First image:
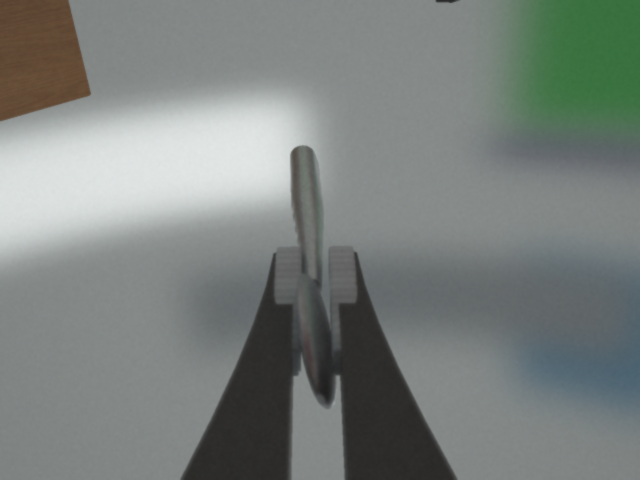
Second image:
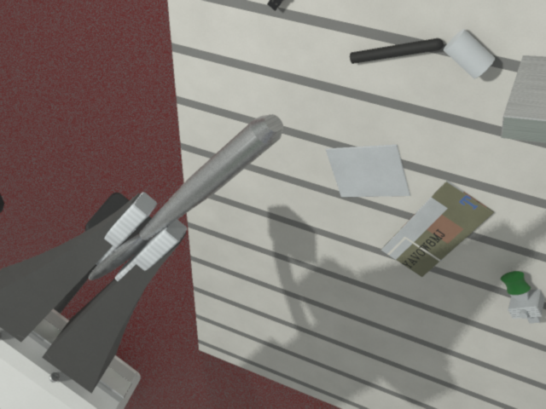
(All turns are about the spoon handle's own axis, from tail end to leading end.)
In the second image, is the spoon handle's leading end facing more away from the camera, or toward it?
toward
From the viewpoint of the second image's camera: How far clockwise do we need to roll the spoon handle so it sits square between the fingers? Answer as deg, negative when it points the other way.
-18
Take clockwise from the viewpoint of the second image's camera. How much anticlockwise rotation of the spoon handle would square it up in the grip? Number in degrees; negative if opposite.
+18
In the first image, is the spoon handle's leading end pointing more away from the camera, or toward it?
away
